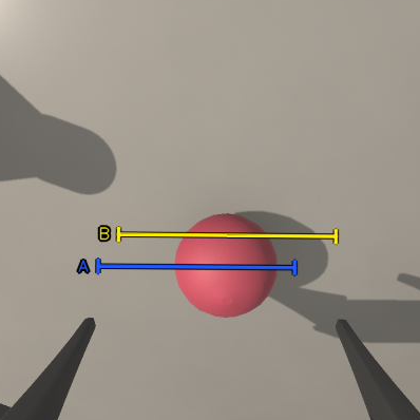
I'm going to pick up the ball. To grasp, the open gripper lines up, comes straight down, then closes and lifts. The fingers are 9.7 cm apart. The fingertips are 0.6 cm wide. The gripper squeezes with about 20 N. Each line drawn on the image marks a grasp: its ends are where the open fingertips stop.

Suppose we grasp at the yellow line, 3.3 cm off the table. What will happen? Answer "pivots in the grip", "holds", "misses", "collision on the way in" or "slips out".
slips out
